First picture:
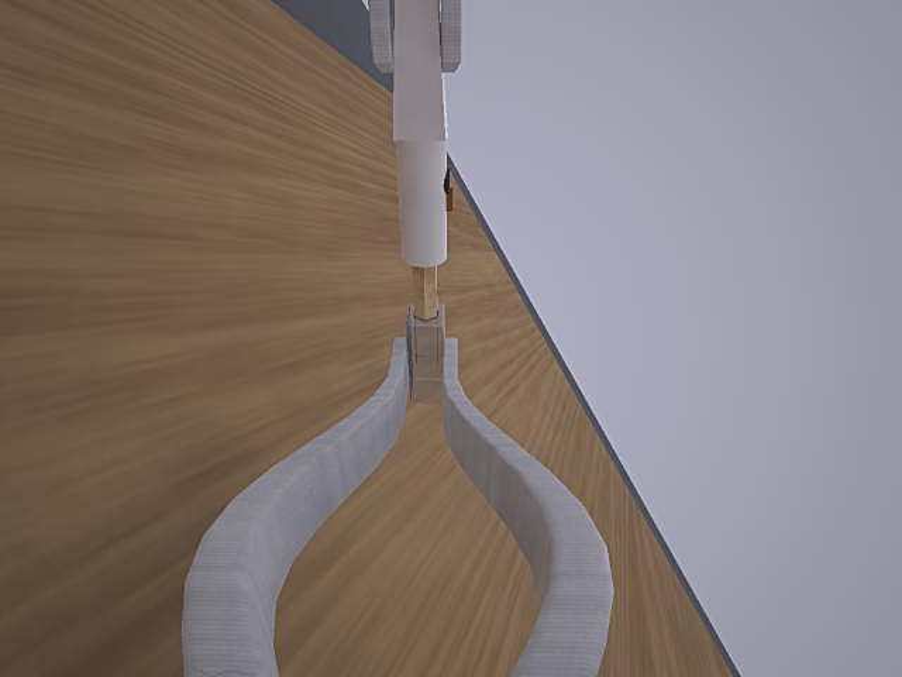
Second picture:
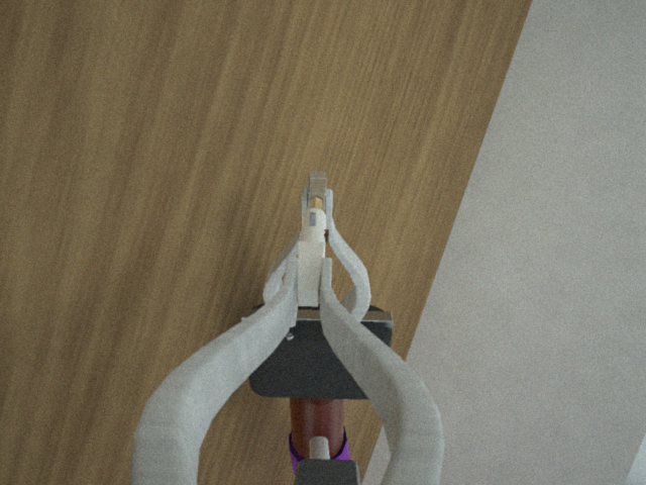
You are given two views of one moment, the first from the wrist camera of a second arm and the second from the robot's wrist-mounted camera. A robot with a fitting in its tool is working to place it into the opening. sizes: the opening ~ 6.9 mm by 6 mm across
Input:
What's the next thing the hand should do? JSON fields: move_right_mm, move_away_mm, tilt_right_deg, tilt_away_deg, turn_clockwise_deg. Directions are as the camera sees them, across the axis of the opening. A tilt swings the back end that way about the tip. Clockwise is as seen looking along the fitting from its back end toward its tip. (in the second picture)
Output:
{"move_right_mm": 0.0, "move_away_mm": 0.0, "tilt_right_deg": 0, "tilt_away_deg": 0, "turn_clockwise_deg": 0}
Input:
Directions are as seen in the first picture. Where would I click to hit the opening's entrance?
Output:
(426, 313)
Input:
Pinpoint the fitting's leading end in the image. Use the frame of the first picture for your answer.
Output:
(426, 312)
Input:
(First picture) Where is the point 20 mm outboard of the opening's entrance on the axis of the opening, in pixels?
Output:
(424, 243)
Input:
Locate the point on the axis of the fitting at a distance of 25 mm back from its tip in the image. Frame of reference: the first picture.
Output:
(423, 222)
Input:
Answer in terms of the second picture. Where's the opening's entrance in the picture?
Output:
(316, 202)
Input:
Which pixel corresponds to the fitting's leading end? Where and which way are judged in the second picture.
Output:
(316, 202)
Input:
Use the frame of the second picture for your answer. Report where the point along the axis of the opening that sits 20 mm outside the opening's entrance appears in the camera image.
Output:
(314, 221)
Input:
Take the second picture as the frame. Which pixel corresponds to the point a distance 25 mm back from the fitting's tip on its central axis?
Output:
(314, 227)
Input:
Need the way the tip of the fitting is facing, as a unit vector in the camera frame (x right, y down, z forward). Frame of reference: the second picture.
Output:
[0.02, -0.55, 0.83]
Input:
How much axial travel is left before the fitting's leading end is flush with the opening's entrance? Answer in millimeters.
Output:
0 mm
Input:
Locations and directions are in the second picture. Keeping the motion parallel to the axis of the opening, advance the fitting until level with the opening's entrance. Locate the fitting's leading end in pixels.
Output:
(316, 202)
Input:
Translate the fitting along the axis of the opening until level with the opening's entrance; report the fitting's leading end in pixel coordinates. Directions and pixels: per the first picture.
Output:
(426, 313)
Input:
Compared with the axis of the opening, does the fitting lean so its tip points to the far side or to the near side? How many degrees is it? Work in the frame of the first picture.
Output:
0°
